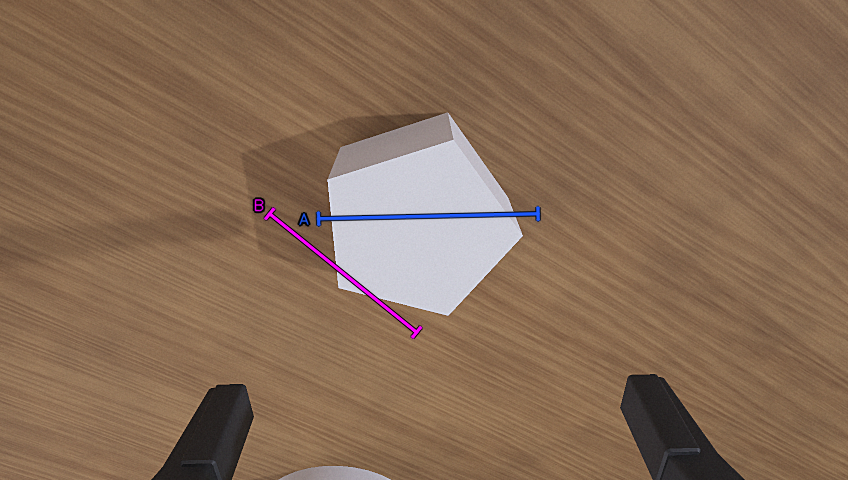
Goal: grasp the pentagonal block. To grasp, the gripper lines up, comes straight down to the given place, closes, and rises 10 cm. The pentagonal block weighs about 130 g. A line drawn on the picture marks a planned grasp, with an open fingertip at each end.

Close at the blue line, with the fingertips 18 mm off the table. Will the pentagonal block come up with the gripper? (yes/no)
yes

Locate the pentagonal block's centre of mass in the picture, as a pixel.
[418, 215]
